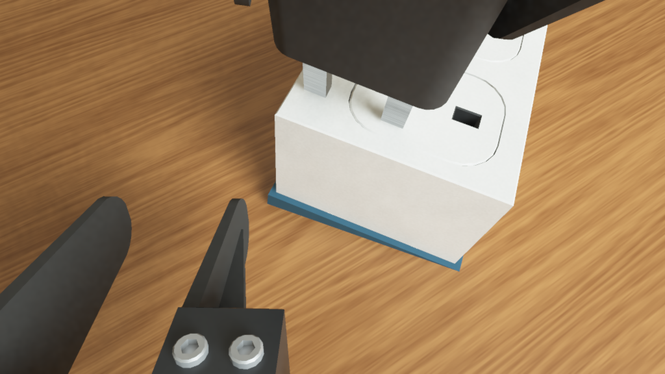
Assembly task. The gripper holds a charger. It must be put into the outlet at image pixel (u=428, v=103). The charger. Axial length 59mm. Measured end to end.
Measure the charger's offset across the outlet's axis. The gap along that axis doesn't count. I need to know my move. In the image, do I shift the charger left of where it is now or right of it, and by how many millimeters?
Right of it, 18.8 mm
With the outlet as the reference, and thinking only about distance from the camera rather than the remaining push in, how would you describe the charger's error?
Closer to the camera than the target
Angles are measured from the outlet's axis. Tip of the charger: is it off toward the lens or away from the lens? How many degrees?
Away from the lens, 13°
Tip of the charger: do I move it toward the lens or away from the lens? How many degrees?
Toward the lens, 13°
